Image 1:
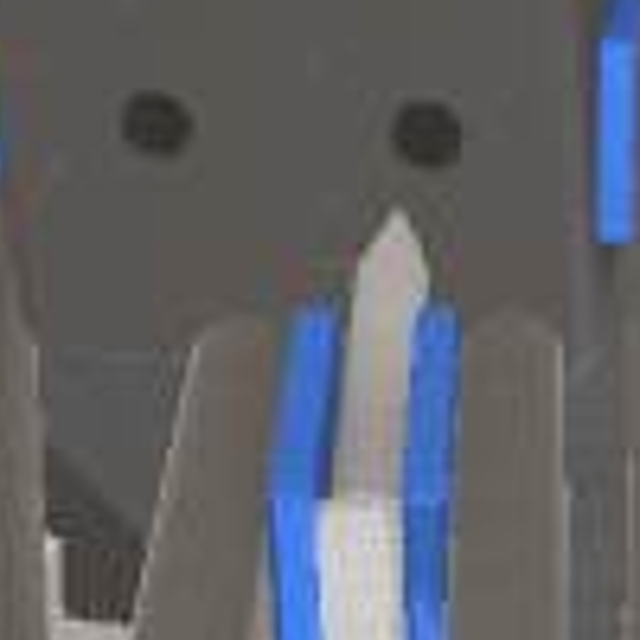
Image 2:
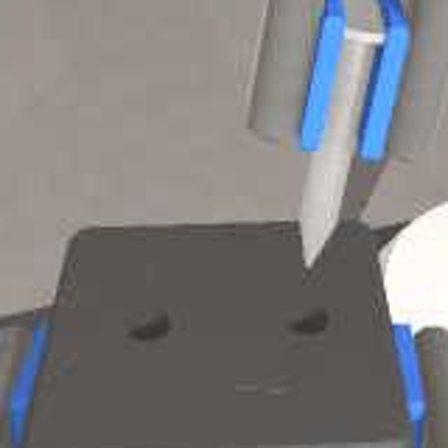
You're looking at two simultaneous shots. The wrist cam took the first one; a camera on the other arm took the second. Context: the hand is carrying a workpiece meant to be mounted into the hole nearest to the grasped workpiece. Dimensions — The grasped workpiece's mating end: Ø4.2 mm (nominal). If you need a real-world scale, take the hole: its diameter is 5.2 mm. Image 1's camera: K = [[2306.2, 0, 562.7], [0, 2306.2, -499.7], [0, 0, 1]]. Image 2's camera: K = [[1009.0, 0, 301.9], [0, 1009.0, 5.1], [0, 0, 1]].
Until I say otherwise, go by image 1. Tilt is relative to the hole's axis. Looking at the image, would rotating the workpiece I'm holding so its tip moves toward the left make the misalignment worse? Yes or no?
Yes
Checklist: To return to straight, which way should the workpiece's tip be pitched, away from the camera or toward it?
The tip should be pitched 5° toward the camera.
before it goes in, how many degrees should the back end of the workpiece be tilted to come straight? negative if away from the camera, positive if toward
-5°
